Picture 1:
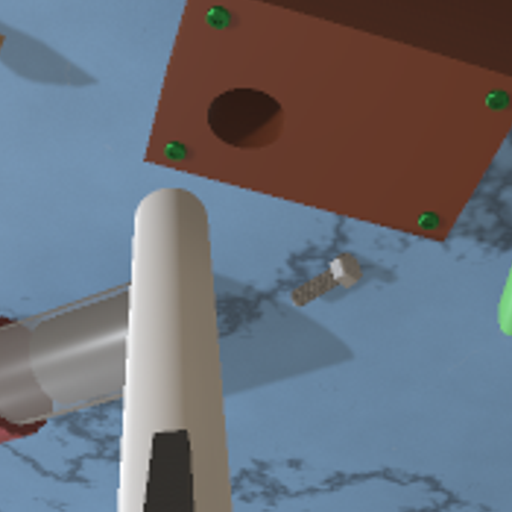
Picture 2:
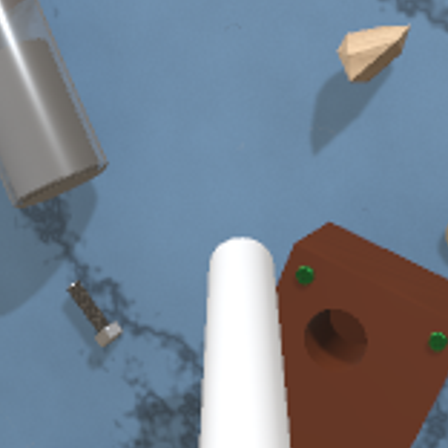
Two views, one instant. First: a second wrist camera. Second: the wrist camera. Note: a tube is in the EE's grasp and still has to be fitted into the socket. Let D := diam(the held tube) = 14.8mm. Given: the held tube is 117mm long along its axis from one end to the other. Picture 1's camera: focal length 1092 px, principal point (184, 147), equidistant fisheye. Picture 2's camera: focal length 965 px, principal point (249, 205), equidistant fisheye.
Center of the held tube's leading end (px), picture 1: (171, 221)
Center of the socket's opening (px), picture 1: (246, 119)
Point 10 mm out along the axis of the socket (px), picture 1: (241, 154)
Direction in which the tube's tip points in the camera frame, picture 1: [-0.02, -0.35, 0.93]
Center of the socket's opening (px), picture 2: (335, 340)
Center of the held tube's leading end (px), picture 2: (241, 267)
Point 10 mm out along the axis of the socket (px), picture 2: (323, 352)
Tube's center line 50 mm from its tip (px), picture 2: (243, 381)
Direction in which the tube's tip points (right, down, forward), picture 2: [-0.02, -0.35, 0.93]
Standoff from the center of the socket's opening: 6.7 mm
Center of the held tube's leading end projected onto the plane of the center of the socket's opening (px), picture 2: (251, 261)
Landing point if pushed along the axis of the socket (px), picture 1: (176, 197)
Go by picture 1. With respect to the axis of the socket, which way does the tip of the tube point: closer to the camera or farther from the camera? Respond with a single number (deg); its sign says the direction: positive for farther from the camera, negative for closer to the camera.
23
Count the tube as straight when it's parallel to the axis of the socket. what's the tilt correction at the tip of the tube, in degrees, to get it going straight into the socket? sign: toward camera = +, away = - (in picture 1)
+23°
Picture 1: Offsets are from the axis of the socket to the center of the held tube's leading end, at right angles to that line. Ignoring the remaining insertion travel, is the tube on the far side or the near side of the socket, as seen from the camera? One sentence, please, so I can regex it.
It is on the far side.
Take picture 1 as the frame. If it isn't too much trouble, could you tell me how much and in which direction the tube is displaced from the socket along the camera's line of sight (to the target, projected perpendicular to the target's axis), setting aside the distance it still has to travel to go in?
24.7 mm away from the camera
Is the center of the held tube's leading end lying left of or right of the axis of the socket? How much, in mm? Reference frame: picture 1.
Left, 10.9 mm
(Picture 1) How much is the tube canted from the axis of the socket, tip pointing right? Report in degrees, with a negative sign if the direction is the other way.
-6
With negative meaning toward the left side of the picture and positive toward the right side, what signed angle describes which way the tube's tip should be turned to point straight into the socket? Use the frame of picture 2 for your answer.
+20°
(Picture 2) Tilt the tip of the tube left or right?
Right
